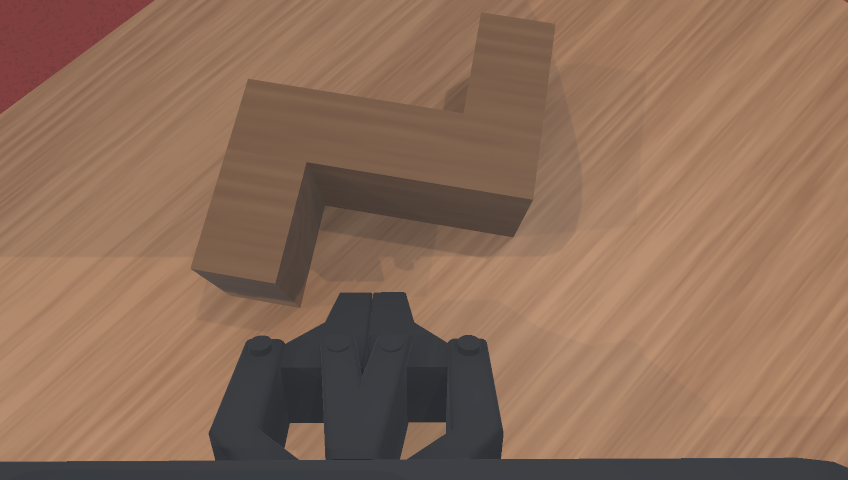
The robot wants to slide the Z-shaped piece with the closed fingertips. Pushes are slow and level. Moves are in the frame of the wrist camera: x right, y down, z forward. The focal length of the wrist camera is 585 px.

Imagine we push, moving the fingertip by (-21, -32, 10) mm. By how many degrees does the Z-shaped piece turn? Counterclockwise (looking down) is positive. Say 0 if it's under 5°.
-26
